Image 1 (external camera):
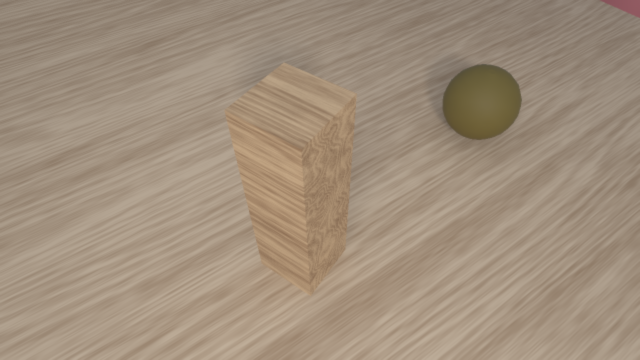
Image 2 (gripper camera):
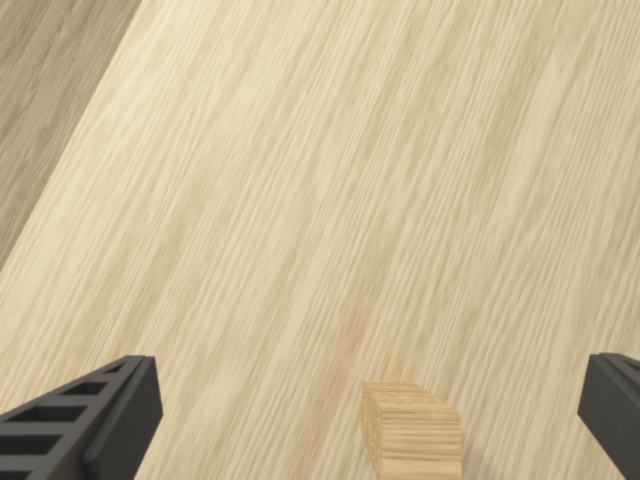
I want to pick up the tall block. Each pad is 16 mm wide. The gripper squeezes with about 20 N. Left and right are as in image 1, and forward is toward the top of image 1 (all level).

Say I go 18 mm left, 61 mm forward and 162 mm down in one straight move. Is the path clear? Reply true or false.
false
